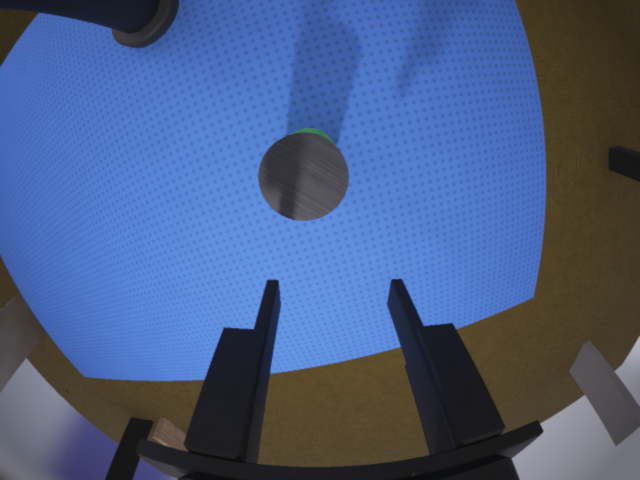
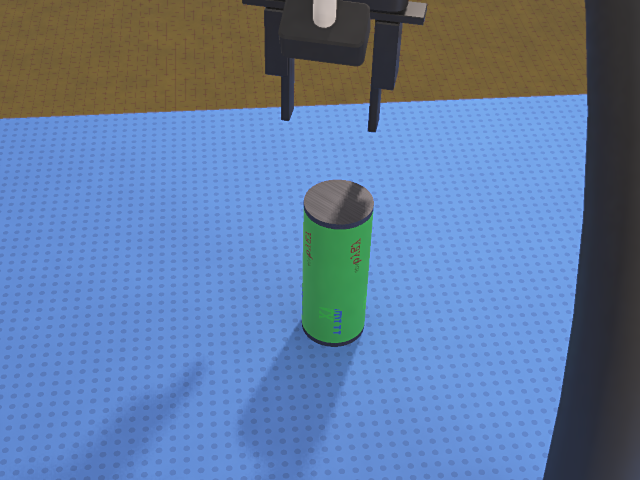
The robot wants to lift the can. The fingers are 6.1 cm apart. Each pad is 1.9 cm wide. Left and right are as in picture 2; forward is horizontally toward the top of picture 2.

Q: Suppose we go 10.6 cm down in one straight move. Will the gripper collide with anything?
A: No
